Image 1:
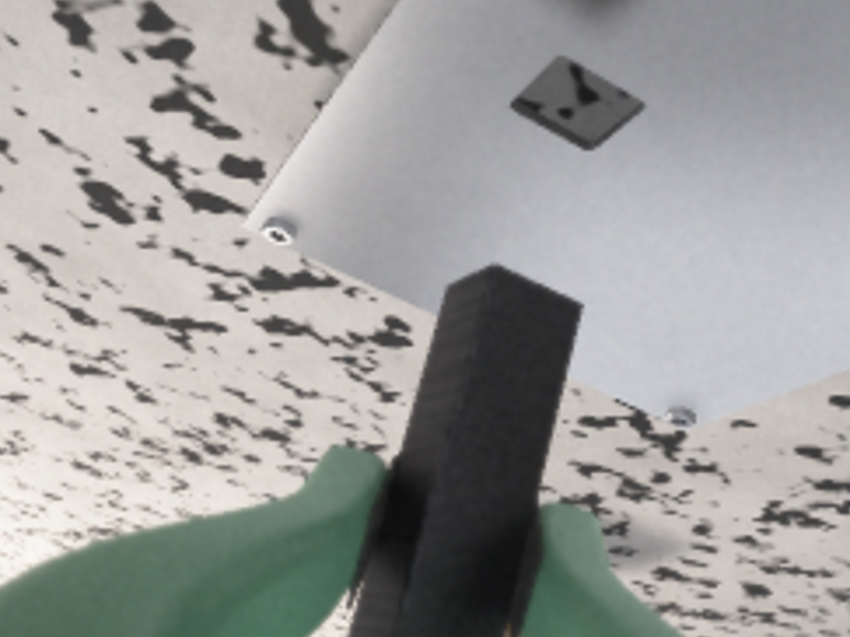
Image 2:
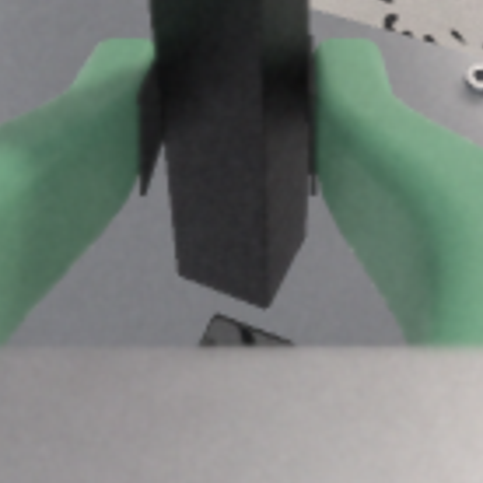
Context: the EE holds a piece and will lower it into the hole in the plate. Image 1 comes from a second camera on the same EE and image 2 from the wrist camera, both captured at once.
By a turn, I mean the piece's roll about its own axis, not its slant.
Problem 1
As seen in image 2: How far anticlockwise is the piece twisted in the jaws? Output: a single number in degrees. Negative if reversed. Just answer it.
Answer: -23.4
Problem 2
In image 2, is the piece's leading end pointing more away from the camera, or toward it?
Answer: away
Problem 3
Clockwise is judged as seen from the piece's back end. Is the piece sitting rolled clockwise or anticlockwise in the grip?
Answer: clockwise
